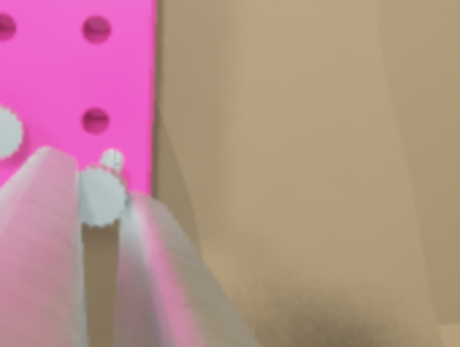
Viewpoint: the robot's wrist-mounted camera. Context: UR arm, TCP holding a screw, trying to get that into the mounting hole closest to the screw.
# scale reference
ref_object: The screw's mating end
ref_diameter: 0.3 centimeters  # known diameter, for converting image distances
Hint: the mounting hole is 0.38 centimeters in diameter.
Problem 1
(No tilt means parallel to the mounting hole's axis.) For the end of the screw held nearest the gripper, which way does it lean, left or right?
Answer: left
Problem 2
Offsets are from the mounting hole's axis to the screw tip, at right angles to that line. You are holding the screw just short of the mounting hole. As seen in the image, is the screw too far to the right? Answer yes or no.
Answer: Yes
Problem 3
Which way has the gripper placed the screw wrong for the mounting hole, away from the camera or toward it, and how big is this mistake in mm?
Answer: Away from the camera, 2.0 mm.
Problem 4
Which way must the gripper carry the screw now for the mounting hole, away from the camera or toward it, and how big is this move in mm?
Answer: Toward the camera, 2.0 mm.
